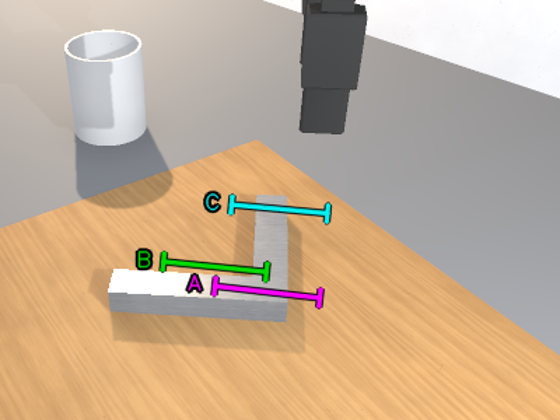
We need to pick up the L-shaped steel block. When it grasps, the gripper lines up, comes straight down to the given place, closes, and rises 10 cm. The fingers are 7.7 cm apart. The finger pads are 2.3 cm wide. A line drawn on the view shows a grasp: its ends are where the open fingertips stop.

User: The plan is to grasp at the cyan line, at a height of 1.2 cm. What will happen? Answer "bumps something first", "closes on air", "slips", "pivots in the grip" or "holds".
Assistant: pivots in the grip
